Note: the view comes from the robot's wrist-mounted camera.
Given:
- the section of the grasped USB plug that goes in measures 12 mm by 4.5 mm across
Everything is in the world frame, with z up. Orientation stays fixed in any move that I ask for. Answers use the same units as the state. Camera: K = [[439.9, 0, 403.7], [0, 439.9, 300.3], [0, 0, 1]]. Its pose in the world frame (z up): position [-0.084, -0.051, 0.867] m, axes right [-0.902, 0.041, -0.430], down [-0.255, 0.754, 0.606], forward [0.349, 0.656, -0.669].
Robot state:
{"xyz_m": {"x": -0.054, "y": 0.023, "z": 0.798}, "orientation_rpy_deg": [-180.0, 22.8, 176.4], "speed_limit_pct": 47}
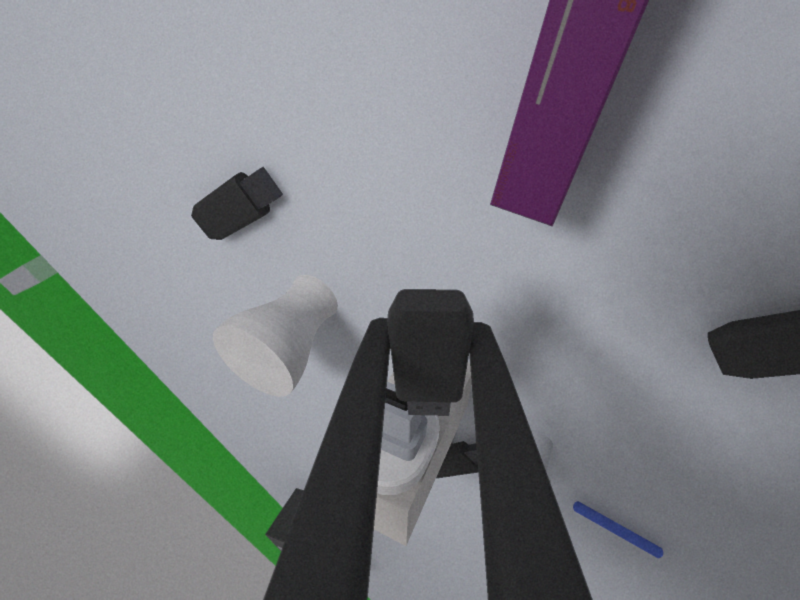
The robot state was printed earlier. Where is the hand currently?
{"x": -0.054, "y": 0.023, "z": 0.798}
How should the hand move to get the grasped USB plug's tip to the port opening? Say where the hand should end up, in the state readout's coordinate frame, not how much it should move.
{"x": -0.042, "y": 0.023, "z": 0.799}
